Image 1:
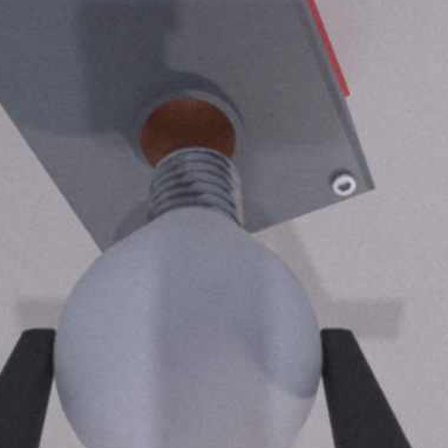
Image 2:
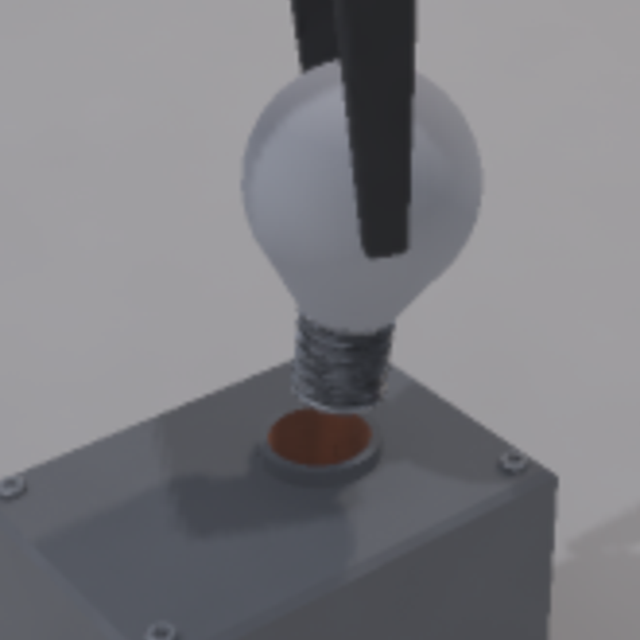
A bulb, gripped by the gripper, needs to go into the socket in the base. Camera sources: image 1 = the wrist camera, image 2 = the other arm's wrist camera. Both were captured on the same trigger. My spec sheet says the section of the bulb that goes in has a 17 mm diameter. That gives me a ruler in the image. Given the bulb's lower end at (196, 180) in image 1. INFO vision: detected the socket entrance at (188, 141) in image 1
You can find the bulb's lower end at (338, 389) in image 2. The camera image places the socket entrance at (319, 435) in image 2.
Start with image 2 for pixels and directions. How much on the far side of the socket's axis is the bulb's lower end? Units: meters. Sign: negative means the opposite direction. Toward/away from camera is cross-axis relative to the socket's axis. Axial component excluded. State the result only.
+0.002
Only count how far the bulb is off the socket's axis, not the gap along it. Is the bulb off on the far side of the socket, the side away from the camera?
Yes
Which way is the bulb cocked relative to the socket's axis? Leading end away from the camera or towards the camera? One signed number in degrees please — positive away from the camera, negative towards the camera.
0
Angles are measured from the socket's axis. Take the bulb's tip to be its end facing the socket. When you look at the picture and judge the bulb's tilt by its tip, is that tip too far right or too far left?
The tip is too far left.
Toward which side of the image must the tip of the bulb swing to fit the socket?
Right
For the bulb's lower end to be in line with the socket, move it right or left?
Left
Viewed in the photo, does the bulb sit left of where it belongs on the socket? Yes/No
No
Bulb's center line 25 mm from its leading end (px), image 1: (192, 280)
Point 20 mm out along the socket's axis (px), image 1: (186, 200)
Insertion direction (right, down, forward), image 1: [-0.04, -0.56, 0.83]
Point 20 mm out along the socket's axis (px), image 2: (315, 336)
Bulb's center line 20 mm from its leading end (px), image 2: (349, 288)
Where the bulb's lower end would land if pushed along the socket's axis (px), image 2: (339, 427)
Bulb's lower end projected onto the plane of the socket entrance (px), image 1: (196, 158)
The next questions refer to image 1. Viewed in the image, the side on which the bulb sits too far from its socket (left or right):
Right
